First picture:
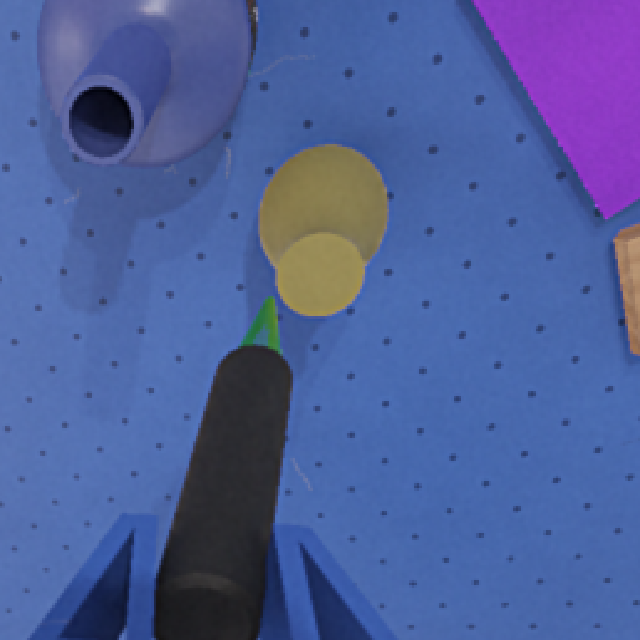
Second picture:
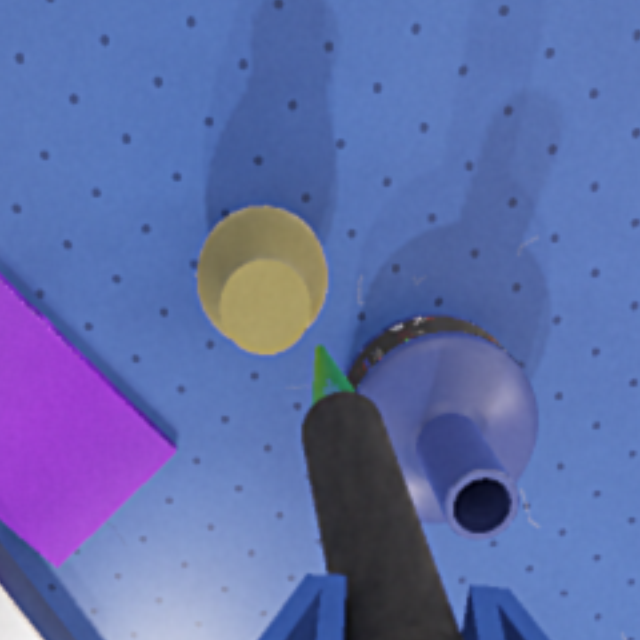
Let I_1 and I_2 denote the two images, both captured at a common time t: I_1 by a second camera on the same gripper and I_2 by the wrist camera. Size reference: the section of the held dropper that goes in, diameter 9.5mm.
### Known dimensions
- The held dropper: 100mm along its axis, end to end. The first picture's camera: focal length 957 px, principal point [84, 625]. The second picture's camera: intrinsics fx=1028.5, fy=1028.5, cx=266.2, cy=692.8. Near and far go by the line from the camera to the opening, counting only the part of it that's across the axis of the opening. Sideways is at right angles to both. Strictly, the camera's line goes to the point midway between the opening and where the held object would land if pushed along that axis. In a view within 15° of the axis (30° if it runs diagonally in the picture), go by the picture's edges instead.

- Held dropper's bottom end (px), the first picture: [270, 301]
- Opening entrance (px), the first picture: [101, 122]
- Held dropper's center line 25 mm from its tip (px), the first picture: [259, 353]
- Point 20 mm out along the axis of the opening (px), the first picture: [77, 161]
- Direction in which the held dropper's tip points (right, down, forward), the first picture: [0.22, -0.60, 0.77]
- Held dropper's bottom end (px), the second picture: [319, 349]
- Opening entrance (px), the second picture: [482, 506]
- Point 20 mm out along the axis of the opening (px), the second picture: [505, 547]
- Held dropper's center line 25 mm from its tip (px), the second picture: [334, 402]
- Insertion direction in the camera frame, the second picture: [-0.02, -0.52, 0.85]
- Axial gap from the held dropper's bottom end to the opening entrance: 0 mm
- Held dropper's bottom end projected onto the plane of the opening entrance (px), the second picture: [319, 349]
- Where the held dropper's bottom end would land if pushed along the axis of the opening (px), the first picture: [270, 300]
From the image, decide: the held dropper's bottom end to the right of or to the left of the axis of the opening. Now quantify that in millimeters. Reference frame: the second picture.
15 mm left
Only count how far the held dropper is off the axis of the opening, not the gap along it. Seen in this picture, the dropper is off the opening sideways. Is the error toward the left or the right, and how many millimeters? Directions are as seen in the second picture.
Toward the left, 15 mm
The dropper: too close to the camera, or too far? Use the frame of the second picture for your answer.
Too close
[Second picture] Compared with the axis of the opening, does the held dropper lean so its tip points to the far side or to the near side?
Near side
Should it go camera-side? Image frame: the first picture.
Yes.
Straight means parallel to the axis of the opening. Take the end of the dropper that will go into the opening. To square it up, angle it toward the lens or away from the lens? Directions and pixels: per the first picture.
Toward the lens
